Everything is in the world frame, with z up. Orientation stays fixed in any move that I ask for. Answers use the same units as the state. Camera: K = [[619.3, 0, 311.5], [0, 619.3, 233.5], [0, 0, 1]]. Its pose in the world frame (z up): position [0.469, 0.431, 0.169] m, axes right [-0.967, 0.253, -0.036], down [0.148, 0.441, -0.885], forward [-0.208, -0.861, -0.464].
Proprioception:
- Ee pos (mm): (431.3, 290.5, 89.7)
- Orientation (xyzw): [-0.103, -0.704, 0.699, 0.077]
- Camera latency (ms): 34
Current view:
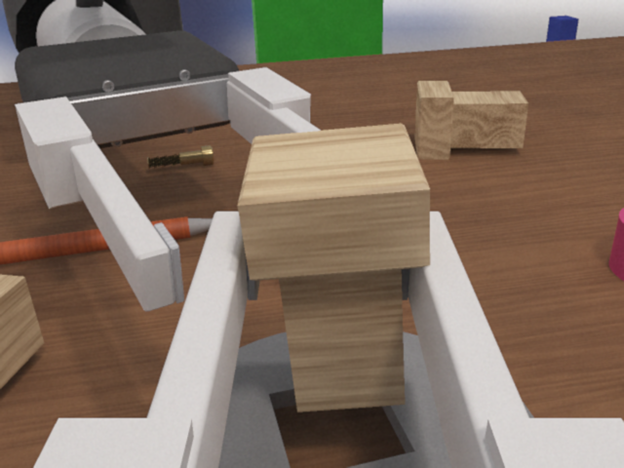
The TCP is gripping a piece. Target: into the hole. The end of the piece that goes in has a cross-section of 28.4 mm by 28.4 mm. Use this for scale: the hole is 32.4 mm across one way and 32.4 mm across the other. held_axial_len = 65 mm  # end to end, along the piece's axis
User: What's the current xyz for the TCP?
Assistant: (431.3, 290.5, 89.7)
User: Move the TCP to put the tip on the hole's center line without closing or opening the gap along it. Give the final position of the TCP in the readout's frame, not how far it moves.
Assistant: (437.3, 299.0, 89.7)
